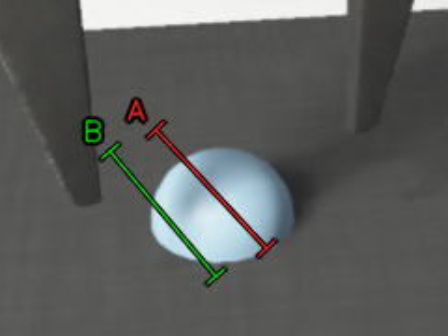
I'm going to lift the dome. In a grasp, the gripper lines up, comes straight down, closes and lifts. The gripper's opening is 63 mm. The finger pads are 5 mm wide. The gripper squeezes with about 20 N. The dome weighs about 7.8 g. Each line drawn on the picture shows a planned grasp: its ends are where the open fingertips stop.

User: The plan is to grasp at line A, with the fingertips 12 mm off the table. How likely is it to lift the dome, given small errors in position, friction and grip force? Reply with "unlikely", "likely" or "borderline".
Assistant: unlikely
